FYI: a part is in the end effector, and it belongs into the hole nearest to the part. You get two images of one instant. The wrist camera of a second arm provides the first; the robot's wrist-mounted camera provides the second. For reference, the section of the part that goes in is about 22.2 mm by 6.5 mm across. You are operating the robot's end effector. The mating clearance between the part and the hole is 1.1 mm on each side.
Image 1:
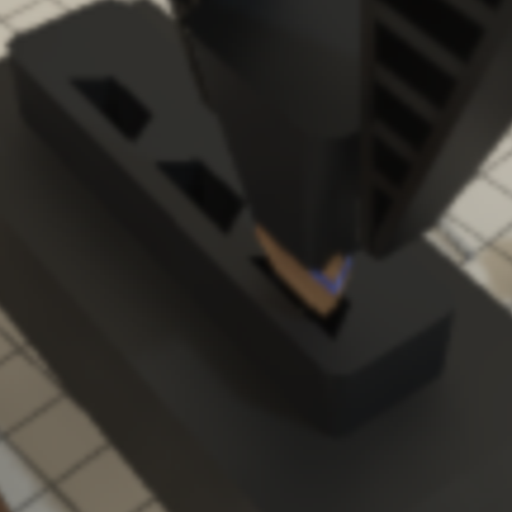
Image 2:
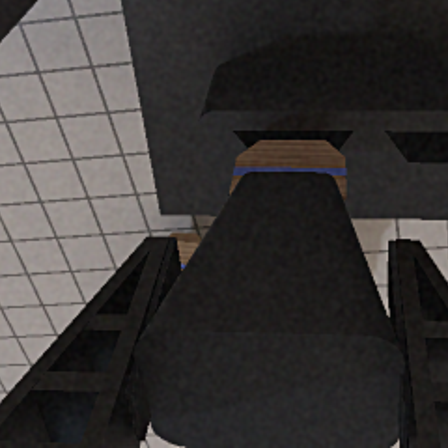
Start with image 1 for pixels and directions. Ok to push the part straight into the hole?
Yes. It's lined up and straight, so guide it straight in.
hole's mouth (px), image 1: [307, 288]
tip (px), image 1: [307, 287]
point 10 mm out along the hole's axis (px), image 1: [308, 250]
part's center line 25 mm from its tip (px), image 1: [311, 186]
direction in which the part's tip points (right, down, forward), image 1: [0.00, 0.59, 0.80]
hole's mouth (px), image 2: [293, 146]
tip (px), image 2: [293, 147]
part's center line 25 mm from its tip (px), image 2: [285, 238]
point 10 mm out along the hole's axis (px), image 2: [290, 179]
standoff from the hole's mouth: 0 mm
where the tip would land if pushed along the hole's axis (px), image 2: [293, 146]
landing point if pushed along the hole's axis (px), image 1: [307, 288]
